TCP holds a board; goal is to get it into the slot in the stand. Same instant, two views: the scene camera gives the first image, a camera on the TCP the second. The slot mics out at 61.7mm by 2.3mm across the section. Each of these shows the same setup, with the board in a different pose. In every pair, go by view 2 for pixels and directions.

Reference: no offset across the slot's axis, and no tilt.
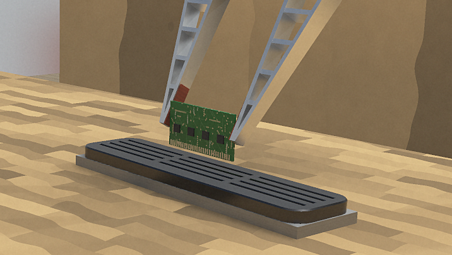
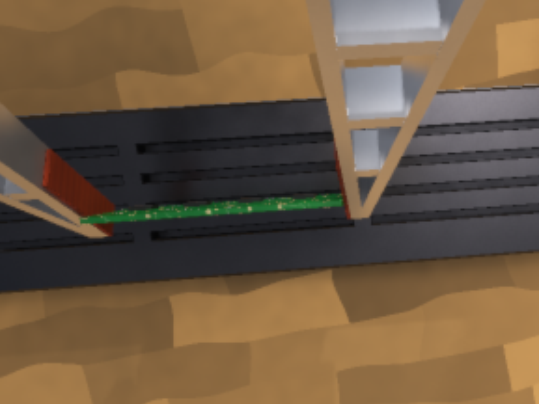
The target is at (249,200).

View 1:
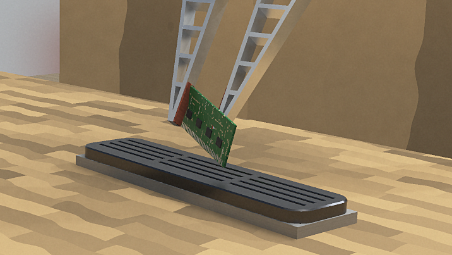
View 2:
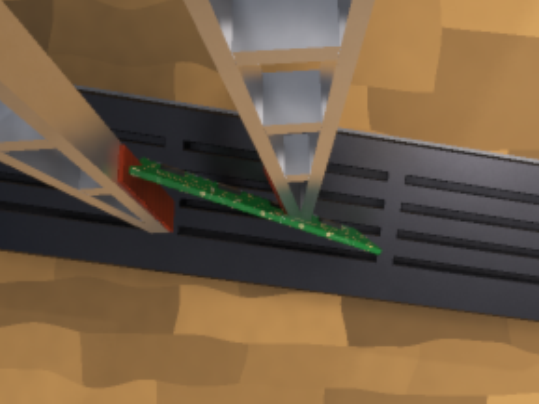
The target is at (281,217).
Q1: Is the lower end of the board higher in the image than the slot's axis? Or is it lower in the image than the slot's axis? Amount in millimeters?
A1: Higher, 7.6 mm
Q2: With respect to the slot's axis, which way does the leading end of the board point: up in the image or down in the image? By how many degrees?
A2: Up, 2 degrees
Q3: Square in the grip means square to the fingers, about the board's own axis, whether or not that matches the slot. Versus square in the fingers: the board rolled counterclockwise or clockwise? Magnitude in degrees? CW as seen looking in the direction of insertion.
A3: Clockwise, 26 degrees
